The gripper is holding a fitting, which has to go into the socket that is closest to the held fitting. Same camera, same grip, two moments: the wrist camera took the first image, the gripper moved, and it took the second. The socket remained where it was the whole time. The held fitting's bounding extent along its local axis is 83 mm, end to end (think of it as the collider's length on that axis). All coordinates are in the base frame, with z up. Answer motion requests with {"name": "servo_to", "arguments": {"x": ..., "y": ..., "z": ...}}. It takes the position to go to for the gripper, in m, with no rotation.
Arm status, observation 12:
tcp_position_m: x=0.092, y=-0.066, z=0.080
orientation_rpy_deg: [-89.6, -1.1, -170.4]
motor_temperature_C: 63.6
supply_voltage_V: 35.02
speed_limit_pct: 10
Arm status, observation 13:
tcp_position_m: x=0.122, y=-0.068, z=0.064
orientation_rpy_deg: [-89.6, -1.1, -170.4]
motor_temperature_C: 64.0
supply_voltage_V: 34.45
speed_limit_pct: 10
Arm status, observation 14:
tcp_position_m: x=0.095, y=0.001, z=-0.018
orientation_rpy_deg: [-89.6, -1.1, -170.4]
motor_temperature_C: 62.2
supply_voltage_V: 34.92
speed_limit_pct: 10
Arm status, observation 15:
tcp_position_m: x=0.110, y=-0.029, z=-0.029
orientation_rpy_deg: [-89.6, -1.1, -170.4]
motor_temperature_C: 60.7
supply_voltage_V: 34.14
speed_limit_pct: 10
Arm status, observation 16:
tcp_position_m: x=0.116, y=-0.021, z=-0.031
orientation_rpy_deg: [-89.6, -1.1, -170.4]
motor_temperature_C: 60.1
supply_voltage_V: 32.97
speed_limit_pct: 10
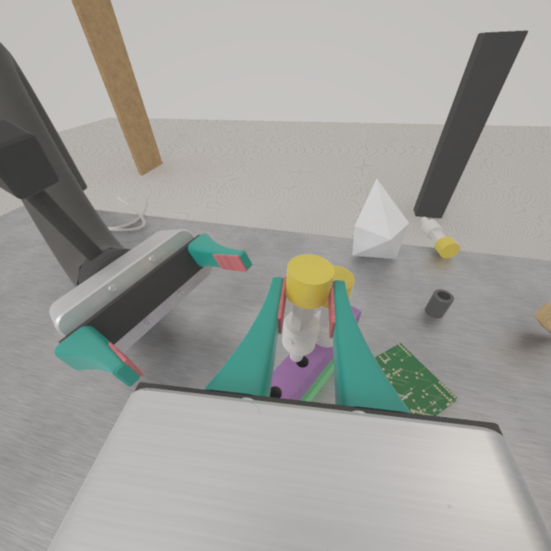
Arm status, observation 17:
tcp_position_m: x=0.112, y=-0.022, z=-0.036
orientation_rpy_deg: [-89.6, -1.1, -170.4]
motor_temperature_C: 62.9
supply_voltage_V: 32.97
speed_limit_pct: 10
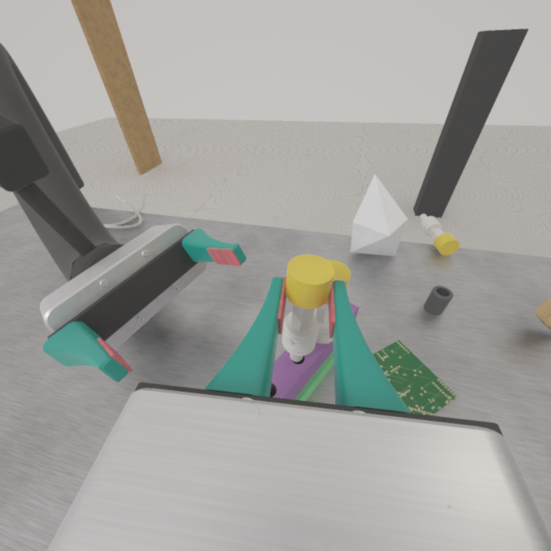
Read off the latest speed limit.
10%

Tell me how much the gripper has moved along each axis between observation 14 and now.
x=0.017, y=-0.023, z=-0.018

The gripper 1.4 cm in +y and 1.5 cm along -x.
{"name": "servo_to", "arguments": {"x": 0.097, "y": -0.008, "z": -0.036}}
